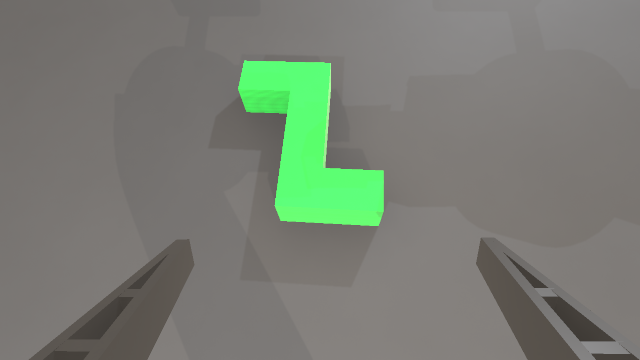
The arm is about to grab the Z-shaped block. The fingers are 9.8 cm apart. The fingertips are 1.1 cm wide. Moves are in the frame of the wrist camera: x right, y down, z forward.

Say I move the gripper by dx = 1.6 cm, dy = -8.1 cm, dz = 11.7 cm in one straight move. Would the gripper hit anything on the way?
No
